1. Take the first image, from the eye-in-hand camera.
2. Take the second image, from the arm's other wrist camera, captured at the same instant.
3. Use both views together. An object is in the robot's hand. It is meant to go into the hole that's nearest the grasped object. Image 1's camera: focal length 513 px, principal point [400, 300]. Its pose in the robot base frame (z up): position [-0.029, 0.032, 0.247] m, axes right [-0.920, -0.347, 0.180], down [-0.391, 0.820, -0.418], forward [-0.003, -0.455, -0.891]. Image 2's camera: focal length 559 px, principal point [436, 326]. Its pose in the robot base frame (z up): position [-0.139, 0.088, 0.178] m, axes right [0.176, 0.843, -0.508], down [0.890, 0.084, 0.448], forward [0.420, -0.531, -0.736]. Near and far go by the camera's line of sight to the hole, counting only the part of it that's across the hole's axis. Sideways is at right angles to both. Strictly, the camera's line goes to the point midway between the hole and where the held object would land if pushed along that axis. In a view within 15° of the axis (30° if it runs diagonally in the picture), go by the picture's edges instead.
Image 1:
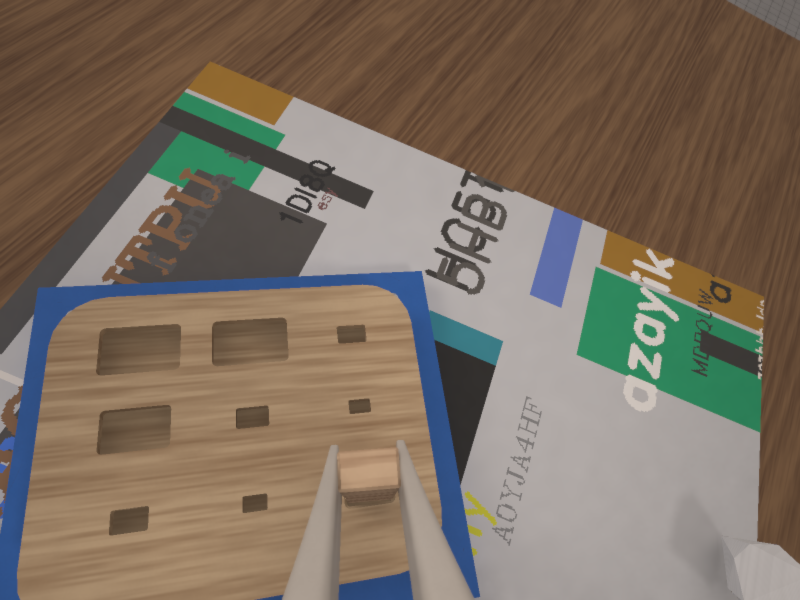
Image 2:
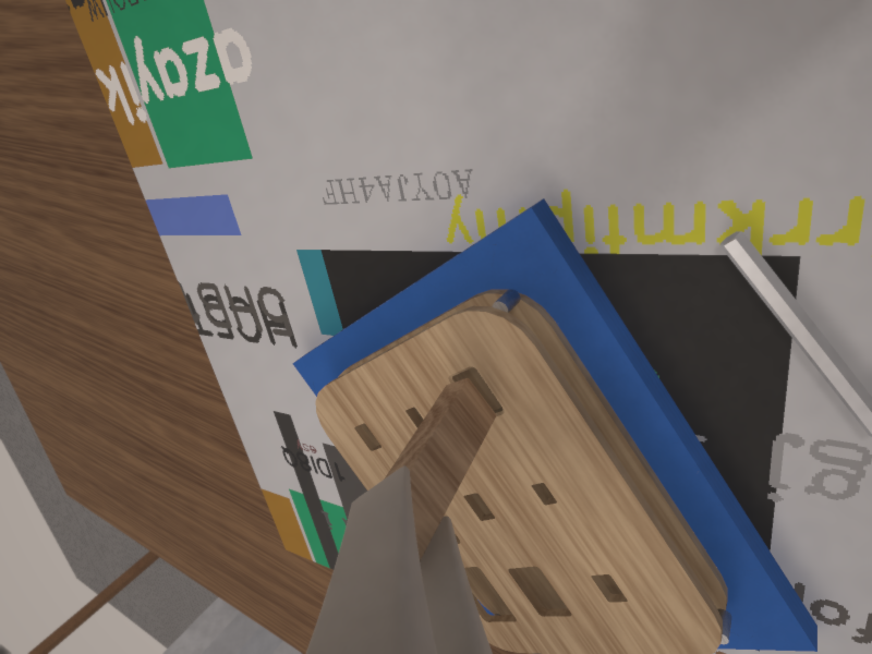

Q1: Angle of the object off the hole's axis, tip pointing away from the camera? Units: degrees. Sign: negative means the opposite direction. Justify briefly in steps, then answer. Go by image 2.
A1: If it were straight, the object would be seen about 45° from end-on
It's seen about 48° from end-on
Its rear end leans 48 - 45 = 3° farther from the camera, so its tip points closer to the camera
Answer: -3

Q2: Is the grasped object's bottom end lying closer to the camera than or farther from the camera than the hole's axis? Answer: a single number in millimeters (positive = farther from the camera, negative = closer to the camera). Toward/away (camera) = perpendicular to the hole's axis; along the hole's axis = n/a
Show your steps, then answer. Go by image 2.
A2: Tip at [471, 399], hole at [475, 394]
Gap along the axis ≈ 2.5 mm
Pushed straight in, it lands at [475, 394]
Its miss has a component of 0.3 px farther from the camera
Scale that way ≈ 2.28 px/mm
Offset = 0.3 / 2.28 = 0.1 mm
Answer: 0.1

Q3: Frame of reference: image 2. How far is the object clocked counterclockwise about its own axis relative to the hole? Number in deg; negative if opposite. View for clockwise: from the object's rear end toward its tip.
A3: -4

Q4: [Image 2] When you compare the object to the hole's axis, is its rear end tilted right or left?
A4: right
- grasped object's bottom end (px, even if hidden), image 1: [369, 486]
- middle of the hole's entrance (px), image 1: [368, 487]
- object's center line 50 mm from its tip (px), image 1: [369, 472]
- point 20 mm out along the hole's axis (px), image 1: [376, 481]
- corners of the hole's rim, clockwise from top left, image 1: [344, 474], [389, 468], [393, 500], [347, 506]
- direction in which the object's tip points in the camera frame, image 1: [-0.05, 0.41, 0.91]
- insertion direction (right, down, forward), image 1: [-0.18, 0.42, 0.89]
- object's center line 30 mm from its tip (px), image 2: [429, 470]
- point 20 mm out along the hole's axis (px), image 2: [444, 432]
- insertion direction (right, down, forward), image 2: [0.51, -0.45, 0.74]
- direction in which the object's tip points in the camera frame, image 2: [0.43, -0.55, 0.71]
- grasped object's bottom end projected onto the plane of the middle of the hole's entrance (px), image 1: [368, 487]
